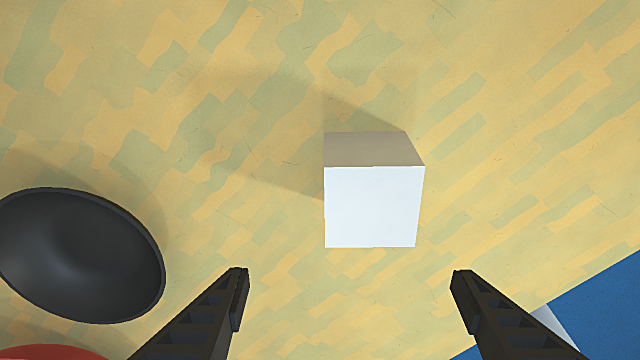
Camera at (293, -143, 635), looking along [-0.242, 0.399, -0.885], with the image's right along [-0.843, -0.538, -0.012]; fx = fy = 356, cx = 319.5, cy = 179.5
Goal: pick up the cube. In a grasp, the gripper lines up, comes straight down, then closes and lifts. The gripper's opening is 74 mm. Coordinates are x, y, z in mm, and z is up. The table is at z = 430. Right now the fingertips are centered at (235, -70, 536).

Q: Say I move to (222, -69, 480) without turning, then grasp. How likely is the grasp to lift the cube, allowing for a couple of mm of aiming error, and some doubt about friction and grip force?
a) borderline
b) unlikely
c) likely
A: a

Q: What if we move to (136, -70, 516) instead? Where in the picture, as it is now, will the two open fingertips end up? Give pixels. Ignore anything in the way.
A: (439, 333) and (594, 335)

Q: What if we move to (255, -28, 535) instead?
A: (157, 322) and (341, 324)

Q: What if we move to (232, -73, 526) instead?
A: (264, 259) and (454, 260)

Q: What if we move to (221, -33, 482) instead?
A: (260, 261) and (393, 262)

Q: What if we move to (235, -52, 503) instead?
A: (244, 252) and (401, 254)

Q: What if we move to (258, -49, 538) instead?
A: (167, 292) and (367, 295)

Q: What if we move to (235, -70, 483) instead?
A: (269, 202) and (417, 203)
